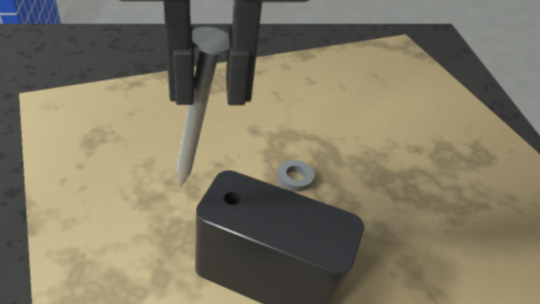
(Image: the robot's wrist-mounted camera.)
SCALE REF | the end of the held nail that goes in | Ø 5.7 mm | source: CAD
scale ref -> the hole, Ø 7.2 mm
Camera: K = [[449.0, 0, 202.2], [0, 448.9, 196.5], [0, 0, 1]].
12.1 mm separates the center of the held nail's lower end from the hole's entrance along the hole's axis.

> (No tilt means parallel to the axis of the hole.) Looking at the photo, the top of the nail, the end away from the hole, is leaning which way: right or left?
right
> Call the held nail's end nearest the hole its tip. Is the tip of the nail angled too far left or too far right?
Too far left
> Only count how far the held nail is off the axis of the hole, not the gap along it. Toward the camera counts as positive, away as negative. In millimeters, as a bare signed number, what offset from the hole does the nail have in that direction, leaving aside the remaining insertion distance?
5
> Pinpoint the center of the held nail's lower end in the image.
[180, 186]
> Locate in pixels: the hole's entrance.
[232, 198]
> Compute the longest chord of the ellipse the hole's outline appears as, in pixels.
17 px
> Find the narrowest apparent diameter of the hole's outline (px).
13 px
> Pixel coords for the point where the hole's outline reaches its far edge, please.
[232, 191]
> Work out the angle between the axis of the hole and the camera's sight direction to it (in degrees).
41 degrees
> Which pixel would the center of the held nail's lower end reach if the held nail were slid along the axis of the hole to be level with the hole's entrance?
[181, 206]
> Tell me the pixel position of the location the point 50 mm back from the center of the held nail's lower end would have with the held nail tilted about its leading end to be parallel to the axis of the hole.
[178, 74]
